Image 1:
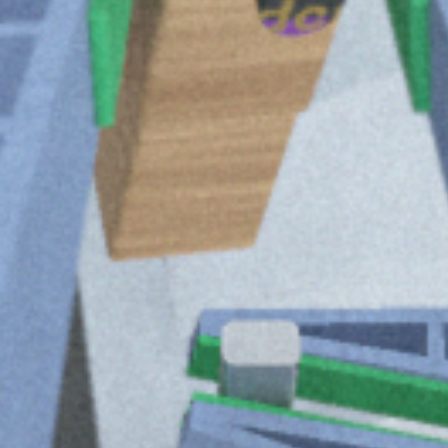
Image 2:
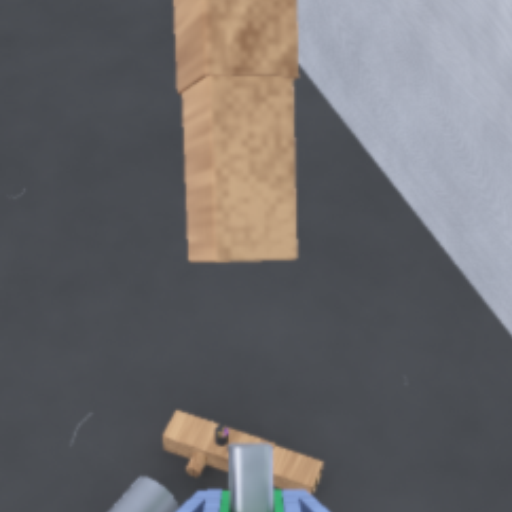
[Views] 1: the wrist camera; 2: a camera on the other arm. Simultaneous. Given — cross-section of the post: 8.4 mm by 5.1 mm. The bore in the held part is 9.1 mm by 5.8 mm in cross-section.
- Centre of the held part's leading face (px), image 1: [172, 205]
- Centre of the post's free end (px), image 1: [261, 342]
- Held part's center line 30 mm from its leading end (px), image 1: [223, 10]
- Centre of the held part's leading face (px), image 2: [241, 260]
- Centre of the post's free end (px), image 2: [249, 444]
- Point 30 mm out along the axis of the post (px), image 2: [242, 208]
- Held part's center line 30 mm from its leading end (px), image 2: [234, 31]
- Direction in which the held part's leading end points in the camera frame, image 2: [0.03, 0.99, 0.16]
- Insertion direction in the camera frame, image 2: [0.03, 1.00, 0.03]
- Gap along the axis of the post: 25 mm
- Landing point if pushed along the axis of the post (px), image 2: [246, 440]
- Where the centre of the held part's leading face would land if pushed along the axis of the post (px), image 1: [166, 337]
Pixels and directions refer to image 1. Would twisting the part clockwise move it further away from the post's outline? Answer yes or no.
No
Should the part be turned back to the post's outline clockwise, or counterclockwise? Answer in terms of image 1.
clockwise
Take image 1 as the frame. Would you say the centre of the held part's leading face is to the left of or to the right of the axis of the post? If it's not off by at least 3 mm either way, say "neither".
Left
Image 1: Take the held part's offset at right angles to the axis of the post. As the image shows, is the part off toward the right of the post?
No
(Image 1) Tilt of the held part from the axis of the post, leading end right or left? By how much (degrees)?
Left, 7.3°
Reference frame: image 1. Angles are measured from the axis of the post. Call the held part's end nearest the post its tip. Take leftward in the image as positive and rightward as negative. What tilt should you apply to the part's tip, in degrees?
-7.3°
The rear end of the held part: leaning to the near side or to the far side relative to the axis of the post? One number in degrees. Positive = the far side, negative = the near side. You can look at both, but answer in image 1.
-0.1
